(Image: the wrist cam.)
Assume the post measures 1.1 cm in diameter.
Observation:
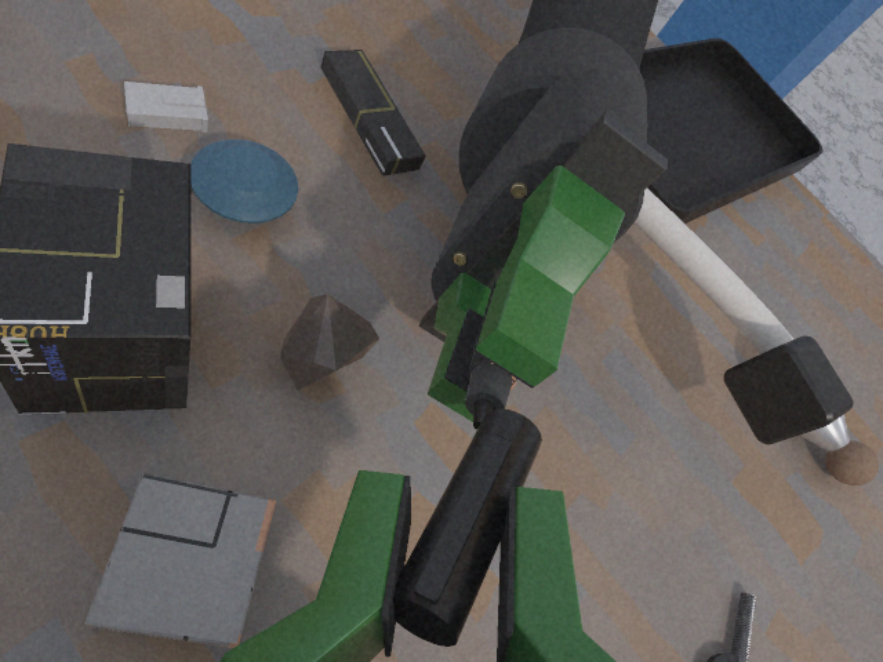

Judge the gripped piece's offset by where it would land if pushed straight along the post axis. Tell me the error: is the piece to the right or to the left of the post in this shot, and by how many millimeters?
To the right, 8 millimeters
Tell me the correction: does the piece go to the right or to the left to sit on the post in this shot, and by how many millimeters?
To the left, 8 millimeters
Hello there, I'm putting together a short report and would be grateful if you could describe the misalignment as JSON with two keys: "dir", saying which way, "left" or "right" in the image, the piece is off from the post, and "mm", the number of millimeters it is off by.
{"dir": "right", "mm": 8}
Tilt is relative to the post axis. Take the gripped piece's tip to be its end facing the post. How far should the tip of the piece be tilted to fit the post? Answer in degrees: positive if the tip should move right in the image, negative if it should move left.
-11°
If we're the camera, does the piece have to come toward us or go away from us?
away from us
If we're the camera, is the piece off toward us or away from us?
toward us
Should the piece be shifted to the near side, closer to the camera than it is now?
No
